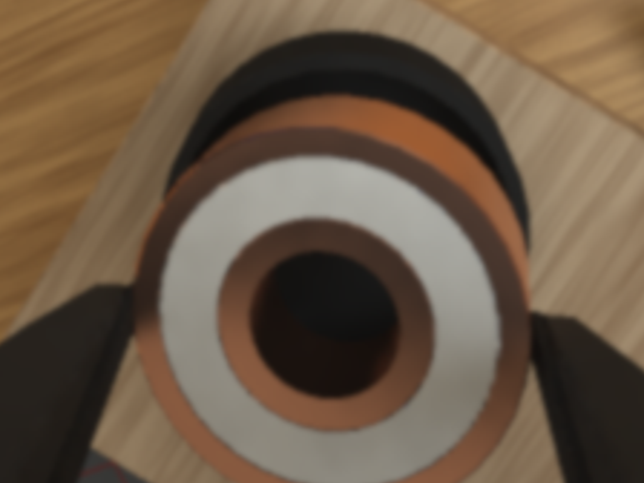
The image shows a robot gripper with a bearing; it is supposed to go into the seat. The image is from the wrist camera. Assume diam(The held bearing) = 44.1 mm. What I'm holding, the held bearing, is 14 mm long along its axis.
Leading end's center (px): [343, 275]
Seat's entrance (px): [343, 234]
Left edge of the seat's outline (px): [177, 226]
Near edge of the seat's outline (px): [348, 70]
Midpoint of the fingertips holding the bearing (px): [332, 312]
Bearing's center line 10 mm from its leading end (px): [329, 310]
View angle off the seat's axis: 22 degrees
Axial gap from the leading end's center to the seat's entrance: 13 mm
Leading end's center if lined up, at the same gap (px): [341, 275]
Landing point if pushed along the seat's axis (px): [344, 234]
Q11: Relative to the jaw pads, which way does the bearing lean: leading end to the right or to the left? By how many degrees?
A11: Right, 8 degrees
